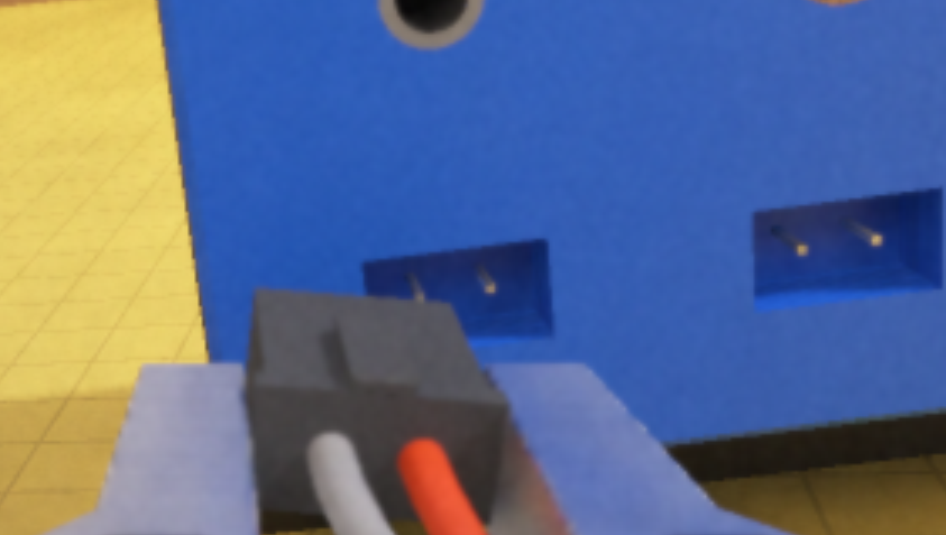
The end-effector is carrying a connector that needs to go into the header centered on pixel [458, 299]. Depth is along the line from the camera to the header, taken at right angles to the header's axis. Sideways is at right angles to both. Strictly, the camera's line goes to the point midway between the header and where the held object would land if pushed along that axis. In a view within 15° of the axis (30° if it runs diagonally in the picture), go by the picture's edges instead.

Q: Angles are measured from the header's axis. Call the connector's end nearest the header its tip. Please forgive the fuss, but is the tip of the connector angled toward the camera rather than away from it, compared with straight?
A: Yes

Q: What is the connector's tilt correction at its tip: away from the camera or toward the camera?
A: The tip needs 2° away from the camera.

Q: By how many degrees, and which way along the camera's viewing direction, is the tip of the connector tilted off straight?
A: 2° toward the camera

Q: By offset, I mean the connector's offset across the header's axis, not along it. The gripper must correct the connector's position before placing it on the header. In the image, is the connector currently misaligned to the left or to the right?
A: To the left

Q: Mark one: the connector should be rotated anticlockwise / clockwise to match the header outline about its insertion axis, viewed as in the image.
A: anticlockwise

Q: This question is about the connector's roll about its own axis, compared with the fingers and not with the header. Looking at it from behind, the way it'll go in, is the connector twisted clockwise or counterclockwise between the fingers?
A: clockwise
